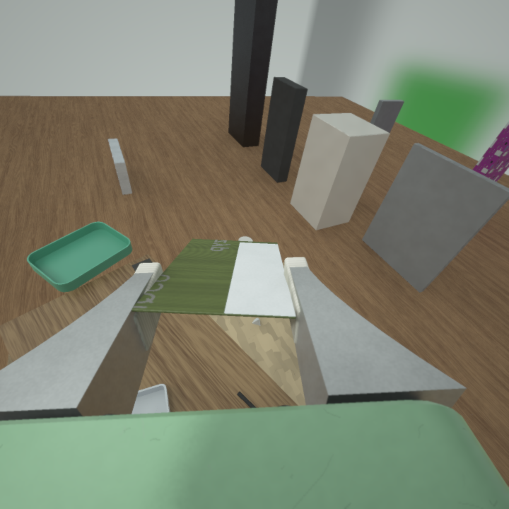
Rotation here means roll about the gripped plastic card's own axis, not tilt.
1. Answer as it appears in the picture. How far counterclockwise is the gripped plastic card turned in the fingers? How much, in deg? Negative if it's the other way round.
-4
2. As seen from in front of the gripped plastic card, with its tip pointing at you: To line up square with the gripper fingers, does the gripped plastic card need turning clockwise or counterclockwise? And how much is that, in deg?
Clockwise, 4°
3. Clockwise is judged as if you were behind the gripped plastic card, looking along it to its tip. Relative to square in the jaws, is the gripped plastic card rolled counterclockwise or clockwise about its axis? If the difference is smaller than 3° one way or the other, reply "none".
Clockwise
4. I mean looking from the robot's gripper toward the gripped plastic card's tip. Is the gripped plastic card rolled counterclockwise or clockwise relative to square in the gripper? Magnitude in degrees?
Clockwise, 4°
